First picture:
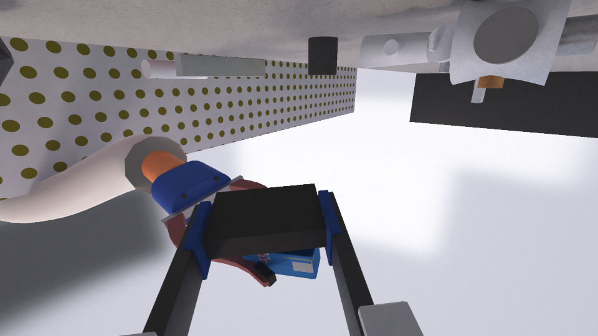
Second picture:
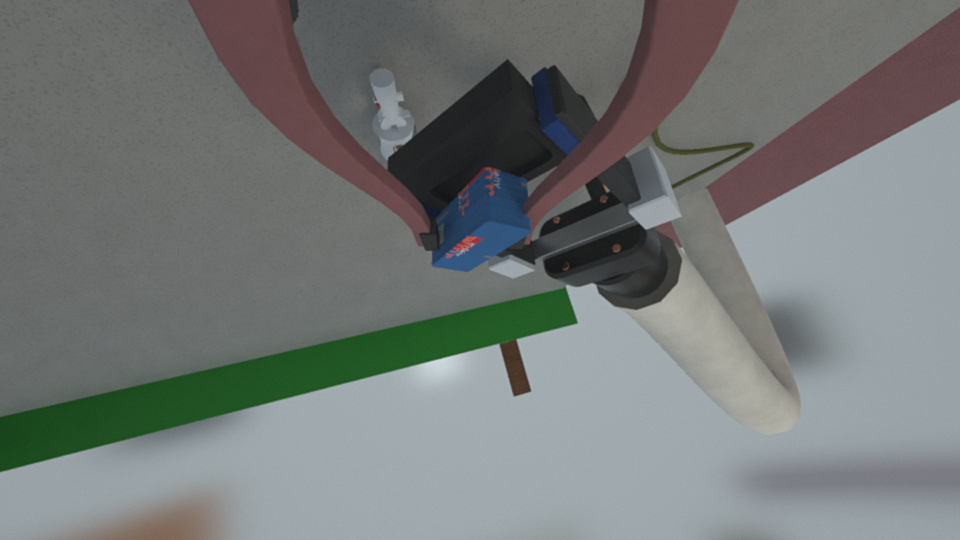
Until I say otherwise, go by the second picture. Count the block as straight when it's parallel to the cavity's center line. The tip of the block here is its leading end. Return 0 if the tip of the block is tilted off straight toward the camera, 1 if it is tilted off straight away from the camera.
0
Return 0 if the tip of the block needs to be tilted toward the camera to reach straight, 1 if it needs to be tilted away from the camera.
1
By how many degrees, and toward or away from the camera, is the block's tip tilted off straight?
4 degrees, toward the camera.
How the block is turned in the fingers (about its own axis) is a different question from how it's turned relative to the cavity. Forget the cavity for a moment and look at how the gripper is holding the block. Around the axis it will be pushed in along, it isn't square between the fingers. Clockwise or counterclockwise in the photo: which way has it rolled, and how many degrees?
clockwise, 29 degrees
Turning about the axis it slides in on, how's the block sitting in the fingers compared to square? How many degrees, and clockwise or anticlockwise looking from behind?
29 degrees clockwise
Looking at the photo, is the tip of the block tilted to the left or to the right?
To the right.
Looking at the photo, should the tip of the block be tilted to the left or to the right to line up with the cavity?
To the left.
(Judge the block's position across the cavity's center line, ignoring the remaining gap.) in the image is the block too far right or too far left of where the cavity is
too far left
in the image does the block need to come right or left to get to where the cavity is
right
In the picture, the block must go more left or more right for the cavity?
More right
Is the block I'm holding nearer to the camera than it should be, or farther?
It's farther than it should be.
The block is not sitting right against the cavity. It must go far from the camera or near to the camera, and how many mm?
Near to the camera, by 2.9 mm.
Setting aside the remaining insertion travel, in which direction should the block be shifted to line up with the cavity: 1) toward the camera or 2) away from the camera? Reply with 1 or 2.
1
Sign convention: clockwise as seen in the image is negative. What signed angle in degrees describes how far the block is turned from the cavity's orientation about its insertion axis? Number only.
20
